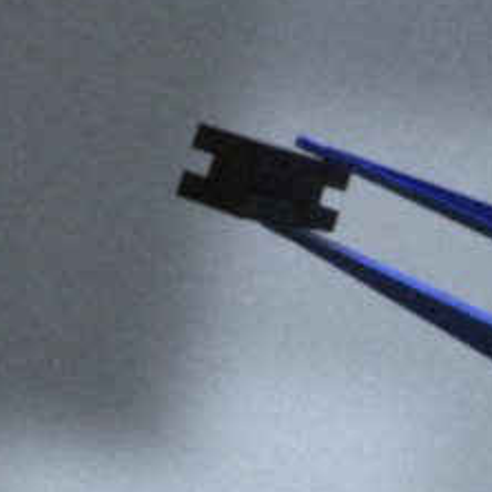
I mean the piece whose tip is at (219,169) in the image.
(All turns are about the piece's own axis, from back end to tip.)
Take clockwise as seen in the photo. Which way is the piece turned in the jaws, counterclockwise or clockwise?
counterclockwise
